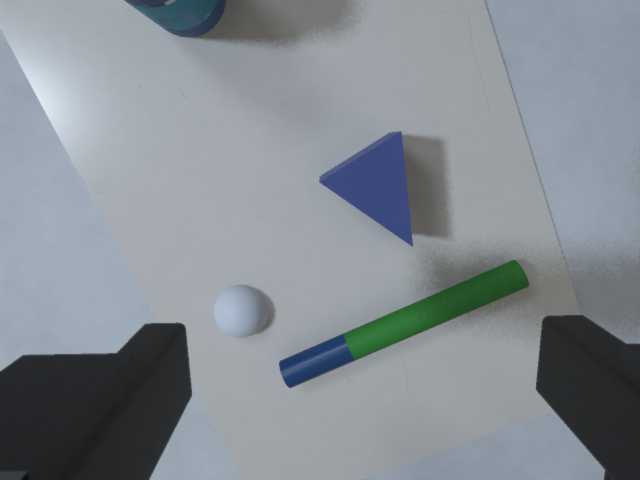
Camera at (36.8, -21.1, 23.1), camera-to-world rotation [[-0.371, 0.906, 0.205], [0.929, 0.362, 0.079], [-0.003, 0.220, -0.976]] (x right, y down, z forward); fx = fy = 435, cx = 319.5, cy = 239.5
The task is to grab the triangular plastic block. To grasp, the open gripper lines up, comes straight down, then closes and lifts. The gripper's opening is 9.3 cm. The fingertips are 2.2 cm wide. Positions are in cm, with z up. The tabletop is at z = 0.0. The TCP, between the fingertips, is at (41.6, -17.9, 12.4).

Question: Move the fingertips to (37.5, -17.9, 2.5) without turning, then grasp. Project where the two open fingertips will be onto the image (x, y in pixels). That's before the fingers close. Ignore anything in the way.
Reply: (280, 184) and (477, 180)

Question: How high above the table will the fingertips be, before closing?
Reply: 2.5 cm

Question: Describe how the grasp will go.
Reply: It's held firmly, and lifts cleanly.

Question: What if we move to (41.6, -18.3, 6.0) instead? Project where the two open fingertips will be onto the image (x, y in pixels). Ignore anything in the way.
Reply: (227, 280) and (453, 276)

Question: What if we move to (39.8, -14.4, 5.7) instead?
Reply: (332, 274) and (554, 269)
